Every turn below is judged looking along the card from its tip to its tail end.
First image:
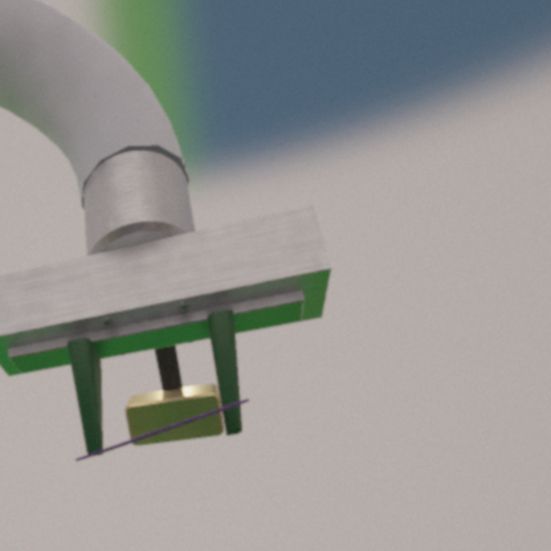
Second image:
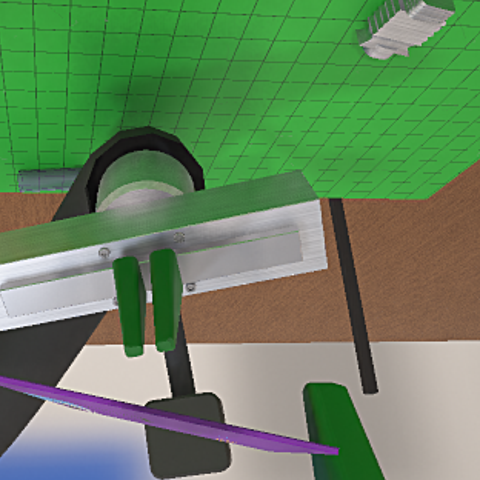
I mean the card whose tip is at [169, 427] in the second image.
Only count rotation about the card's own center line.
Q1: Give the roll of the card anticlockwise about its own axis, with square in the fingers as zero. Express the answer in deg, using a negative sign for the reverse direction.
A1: 10
